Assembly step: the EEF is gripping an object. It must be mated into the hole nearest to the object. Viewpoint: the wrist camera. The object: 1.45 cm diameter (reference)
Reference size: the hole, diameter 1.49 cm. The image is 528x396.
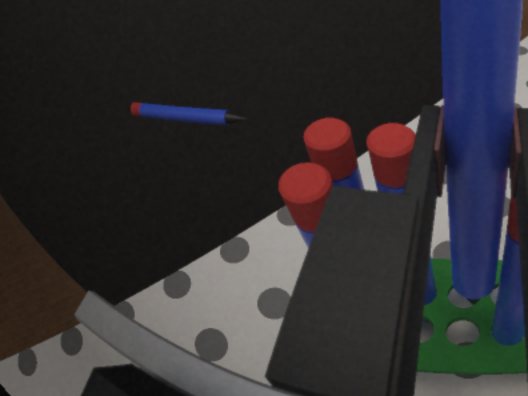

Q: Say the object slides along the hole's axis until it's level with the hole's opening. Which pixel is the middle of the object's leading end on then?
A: (472, 327)

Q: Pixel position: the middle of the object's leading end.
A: (473, 303)

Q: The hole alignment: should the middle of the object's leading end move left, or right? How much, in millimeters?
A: Left, 4.4 mm

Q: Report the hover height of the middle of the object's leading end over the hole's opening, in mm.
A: 31.3 mm

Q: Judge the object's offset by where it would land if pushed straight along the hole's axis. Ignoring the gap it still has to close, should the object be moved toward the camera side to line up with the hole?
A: Yes

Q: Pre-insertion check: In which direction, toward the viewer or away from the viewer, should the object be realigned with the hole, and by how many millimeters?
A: Toward the viewer, 1.8 mm

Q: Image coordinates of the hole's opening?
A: (462, 331)

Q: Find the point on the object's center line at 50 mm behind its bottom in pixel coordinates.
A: (475, 238)
